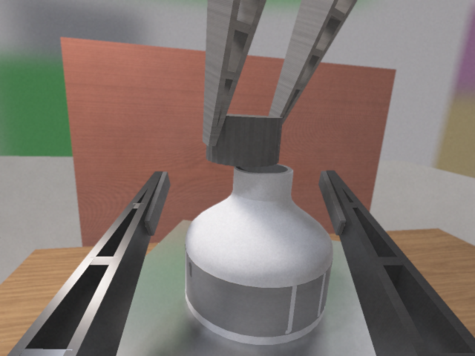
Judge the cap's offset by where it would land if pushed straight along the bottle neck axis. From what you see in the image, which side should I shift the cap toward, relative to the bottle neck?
The right

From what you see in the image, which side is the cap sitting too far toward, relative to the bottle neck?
The left

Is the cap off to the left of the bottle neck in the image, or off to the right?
It's off to the left.
